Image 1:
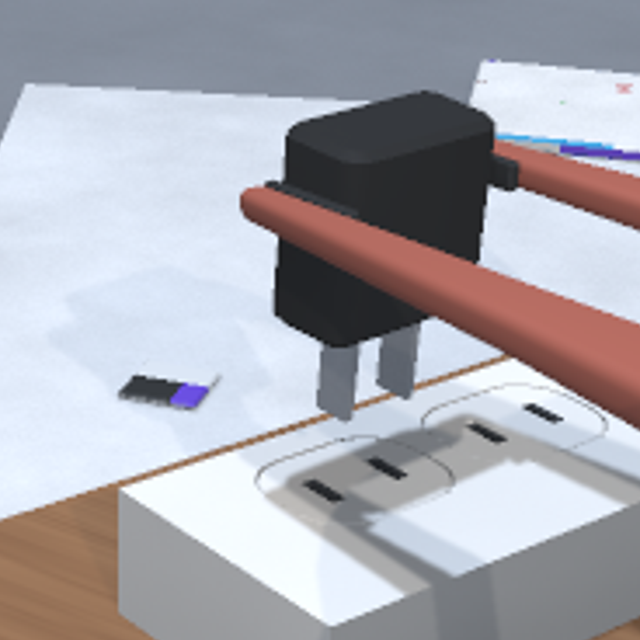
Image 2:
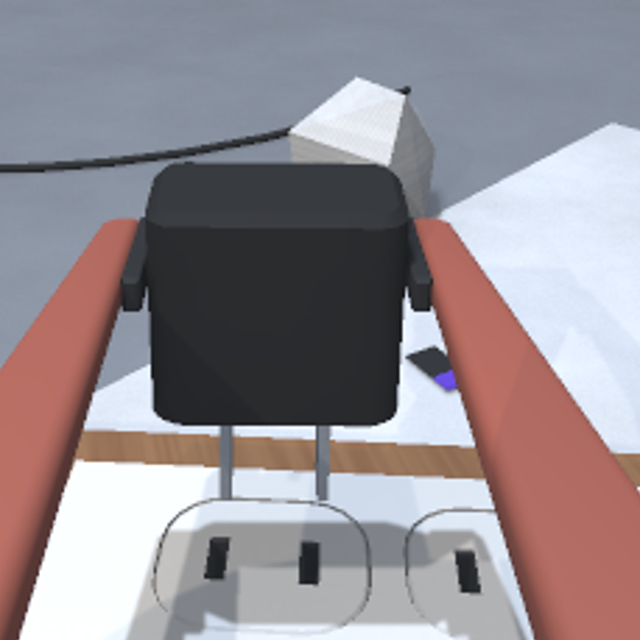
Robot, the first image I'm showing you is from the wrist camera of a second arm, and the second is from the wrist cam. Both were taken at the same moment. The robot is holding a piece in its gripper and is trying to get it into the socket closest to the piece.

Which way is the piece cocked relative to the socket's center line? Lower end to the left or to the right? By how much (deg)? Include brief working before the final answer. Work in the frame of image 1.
Lower end at [364, 403]
30 mm back along its center line: [383, 217]
If it were straight, that would be at [376, 214]
The difference has a component of 7.3 px to the right
At about 6.99 px/mm, that's 7.3 / 6.99 = 1.0 mm
Its rear end leans asin(1.0 / 30) = 2° that way, so its lower end points to the left
Final answer: 2° left
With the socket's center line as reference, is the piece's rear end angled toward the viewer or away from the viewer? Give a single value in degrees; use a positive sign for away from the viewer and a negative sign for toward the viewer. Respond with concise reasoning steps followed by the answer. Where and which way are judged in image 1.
If it were straight, the piece would be seen about 65° from end-on
It's seen about 63° from end-on
Its rear end leans 65 - 63 = 2° toward the viewer, so its lower end points away from the viewer
Final answer: -2
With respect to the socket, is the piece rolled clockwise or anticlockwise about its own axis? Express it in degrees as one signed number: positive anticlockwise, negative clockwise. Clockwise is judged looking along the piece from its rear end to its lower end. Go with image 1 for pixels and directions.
4
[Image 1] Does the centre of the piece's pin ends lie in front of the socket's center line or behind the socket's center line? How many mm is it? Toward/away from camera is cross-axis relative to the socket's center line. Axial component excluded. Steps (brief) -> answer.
Image 1: lower end at [364, 403], socket at [355, 479]
Image 2: lower end at [274, 484], socket at [263, 560]
Let g be the gap along the axis, d the offset away from image 1's camera, and s the offset to the right in image 1
s ≈ 0.6 mm
In image 1 it looks 11.4 mm out along the axis: 0.89 g + 0.46 d = 11.4
In image 2 it looks 1.4 mm across the axis (right is positive): 0.74 d + 0.68 s = 1.4
Solving: g = 12.1 mm, d = 1.3 mm
Final answer: 1.3 mm behind
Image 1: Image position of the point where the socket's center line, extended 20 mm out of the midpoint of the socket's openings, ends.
[363, 359]
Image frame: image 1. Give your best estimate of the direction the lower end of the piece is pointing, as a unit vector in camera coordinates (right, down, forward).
[-0.09, 0.87, 0.49]
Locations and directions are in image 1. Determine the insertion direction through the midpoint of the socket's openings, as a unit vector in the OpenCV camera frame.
[-0.05, 0.88, 0.47]
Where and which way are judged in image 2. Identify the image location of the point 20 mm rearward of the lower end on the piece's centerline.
[275, 360]
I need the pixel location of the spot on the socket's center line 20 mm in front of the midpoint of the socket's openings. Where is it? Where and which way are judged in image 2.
[263, 438]
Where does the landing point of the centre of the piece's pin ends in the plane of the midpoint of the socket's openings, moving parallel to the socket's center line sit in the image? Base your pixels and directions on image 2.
[273, 557]
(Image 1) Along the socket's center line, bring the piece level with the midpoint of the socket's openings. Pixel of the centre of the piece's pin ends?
[359, 475]
